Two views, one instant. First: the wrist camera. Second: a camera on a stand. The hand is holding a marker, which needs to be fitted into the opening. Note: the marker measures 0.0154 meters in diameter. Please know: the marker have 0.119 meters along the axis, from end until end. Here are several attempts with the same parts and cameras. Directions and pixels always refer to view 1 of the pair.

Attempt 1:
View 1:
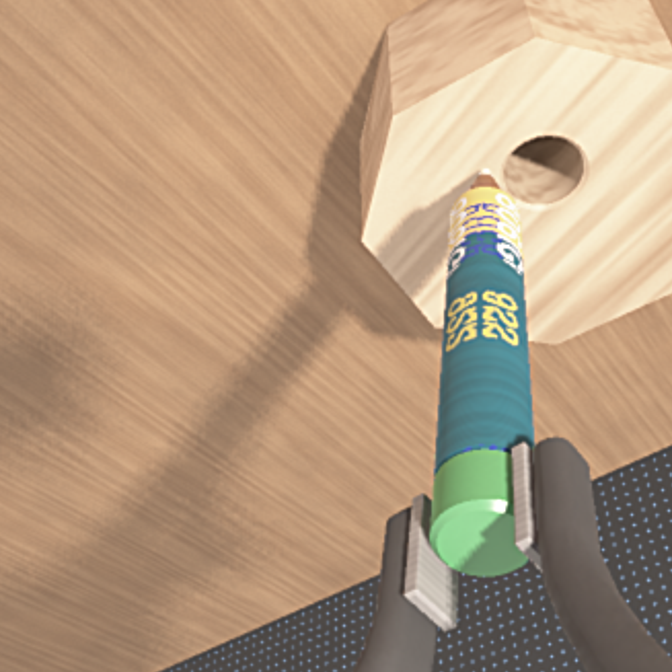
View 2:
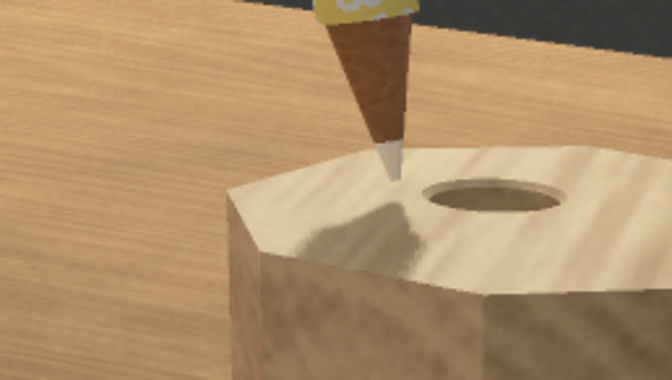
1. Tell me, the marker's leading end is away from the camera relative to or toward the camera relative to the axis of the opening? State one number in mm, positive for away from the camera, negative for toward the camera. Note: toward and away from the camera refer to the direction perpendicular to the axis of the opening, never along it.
-7

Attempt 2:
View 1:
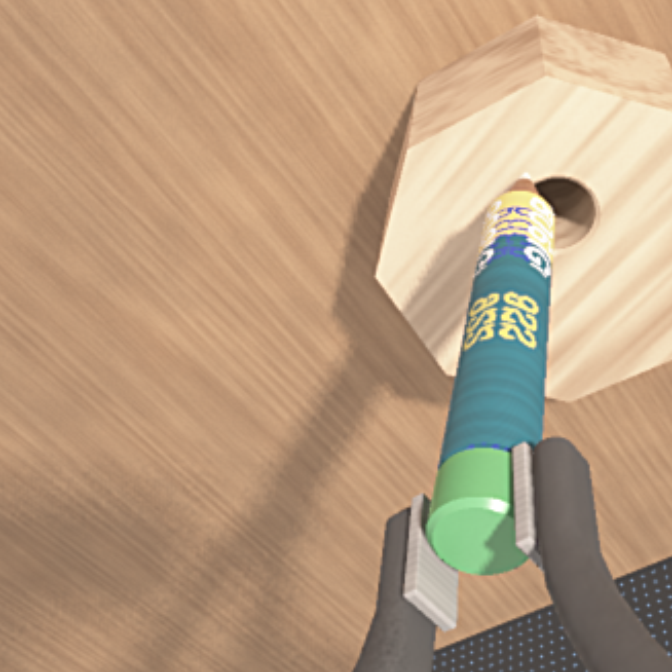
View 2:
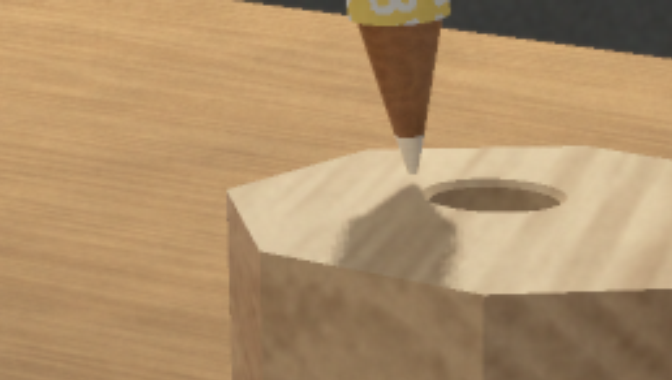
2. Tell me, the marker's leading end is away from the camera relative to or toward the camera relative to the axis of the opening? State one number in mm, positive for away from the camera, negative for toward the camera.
-13

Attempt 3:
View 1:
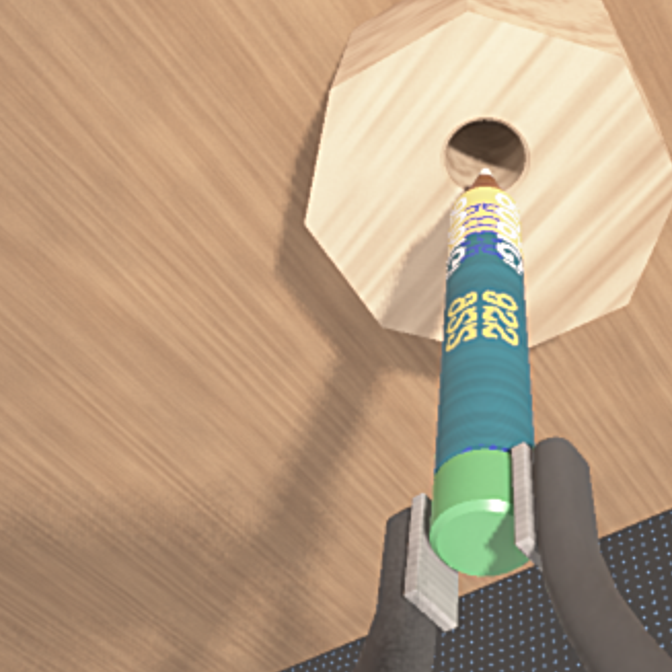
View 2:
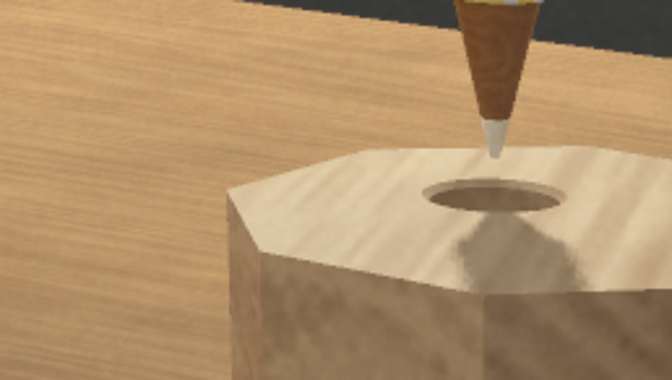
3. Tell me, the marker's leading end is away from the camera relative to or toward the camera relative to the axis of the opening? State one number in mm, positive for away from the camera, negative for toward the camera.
0

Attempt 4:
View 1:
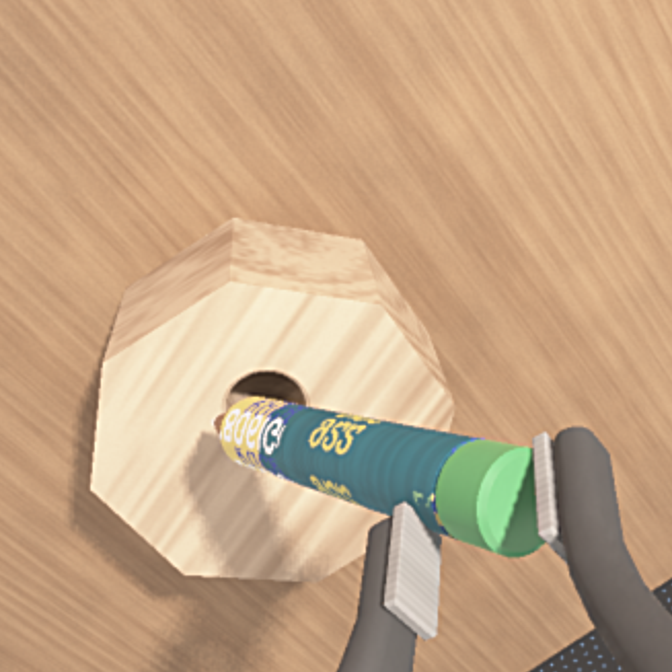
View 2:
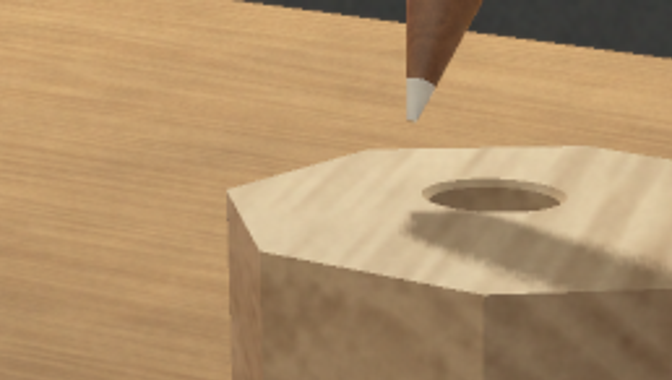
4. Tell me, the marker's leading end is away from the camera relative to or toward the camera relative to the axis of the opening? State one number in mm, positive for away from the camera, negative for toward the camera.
-3
